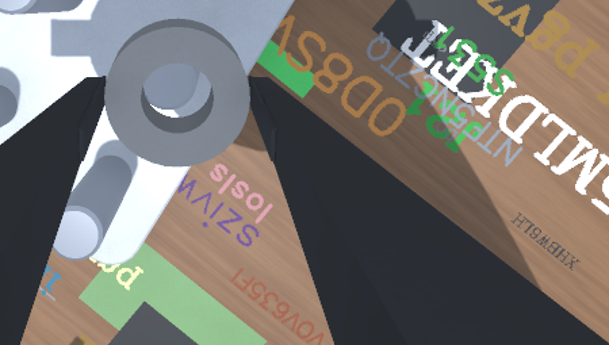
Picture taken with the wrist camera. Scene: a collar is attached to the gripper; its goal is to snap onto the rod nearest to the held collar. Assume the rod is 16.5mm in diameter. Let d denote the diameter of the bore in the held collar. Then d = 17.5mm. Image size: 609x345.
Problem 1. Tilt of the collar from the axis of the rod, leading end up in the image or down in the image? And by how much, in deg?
8 degrees up
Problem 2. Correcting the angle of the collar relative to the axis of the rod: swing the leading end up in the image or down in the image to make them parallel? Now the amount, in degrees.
8 degrees down
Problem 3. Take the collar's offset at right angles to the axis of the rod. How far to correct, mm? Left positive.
3.8 mm
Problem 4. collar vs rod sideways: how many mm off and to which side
3.8 mm, right
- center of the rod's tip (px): (167, 82)
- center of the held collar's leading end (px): (177, 85)
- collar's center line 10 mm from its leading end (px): (177, 95)
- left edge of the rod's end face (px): (142, 81)
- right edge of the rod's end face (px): (192, 82)
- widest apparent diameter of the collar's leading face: 135 px
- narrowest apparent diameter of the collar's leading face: 129 px
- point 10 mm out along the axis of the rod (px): (164, 86)
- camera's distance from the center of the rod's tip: 18.0 cm
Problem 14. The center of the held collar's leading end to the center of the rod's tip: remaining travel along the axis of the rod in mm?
Can't tell exactly from nearly end-on: probably 9 to 28 mm. A side view would settle it.
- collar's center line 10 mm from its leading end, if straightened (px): (174, 90)
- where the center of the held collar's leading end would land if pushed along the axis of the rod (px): (180, 78)
